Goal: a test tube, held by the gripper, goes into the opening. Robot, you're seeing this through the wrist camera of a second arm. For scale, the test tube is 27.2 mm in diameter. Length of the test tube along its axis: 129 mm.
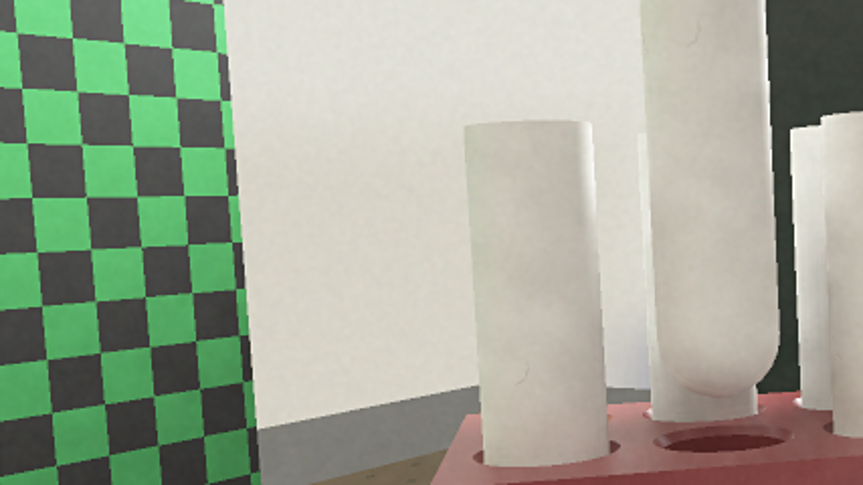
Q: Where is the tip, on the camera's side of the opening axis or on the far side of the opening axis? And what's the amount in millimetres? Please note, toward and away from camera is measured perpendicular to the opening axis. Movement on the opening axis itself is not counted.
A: Unclear from this view: probably between 7.0 mm to the camera's side and 4.0 mm to the far side. A closer look or another angle would help.
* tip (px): (721, 395)
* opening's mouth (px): (723, 437)
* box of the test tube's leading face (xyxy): [709, 393, 733, 397]
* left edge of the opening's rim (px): (661, 441)
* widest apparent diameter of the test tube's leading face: 24 px
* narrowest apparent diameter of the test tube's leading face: 4 px
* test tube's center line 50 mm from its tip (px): (710, 169)
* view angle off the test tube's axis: 81.4°
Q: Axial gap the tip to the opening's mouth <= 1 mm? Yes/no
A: no
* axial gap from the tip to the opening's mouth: 10.2 mm
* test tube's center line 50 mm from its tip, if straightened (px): (710, 169)
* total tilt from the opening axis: 0.1°
